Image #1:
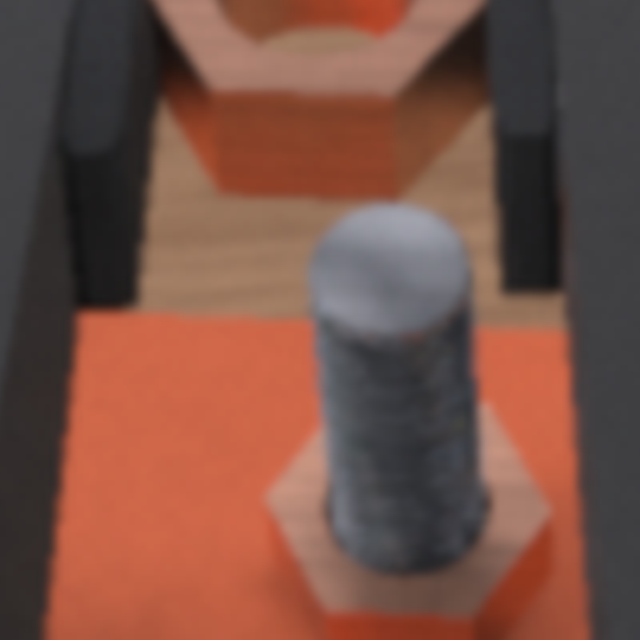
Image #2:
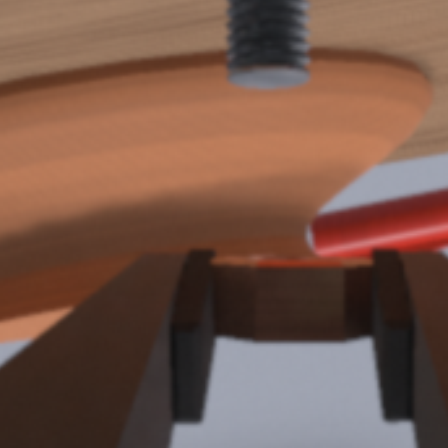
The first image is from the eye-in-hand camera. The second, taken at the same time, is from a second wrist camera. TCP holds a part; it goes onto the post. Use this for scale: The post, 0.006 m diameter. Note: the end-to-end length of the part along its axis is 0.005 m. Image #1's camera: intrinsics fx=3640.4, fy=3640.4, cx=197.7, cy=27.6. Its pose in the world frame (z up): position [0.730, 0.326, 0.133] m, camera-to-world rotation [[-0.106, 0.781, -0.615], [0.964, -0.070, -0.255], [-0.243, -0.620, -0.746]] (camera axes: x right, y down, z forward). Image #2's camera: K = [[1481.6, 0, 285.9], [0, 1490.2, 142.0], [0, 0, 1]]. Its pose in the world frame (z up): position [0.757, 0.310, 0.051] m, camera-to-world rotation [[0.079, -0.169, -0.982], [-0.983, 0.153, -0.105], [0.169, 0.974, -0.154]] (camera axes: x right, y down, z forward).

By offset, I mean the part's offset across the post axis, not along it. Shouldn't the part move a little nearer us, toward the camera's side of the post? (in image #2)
No

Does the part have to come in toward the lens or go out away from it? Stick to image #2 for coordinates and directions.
out

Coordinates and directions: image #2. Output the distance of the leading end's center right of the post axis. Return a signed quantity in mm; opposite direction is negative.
1.6

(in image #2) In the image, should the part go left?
Yes

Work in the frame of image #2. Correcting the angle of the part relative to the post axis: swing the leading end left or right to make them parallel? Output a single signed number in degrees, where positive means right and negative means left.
-1

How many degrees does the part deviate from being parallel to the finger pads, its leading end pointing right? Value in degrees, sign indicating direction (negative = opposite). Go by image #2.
1
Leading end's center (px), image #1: (322, 97)
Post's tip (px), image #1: (389, 267)

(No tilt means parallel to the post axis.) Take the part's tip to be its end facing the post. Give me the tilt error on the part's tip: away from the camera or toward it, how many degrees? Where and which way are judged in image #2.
Toward the camera, 7°
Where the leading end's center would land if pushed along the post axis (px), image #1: (342, 313)
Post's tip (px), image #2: (268, 80)
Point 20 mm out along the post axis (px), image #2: (269, 376)
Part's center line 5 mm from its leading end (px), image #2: (293, 334)
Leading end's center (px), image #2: (293, 258)
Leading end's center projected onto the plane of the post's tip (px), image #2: (292, 74)

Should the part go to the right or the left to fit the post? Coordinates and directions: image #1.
It should go to the right.

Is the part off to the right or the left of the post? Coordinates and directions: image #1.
It's off to the left.
